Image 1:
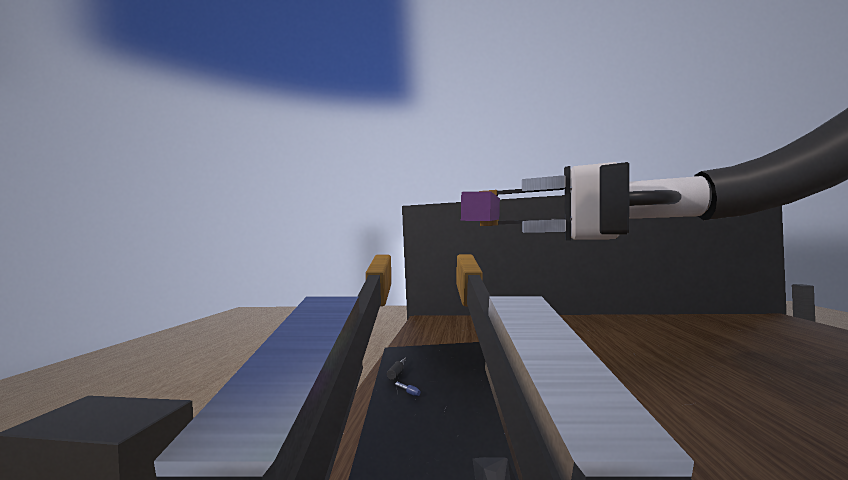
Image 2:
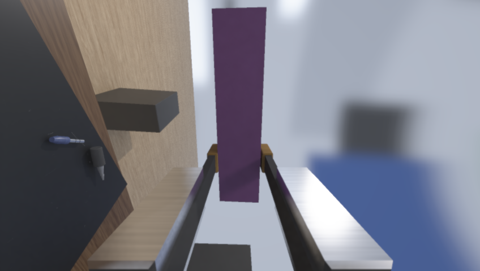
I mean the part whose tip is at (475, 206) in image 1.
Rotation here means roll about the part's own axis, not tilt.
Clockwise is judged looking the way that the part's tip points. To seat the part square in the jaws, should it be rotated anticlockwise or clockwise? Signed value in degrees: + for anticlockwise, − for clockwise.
-3
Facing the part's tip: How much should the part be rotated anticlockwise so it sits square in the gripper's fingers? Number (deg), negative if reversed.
3
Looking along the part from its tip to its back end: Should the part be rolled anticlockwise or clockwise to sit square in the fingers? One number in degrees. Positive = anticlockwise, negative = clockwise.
3
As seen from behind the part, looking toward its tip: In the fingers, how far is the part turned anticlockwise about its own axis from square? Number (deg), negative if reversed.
3
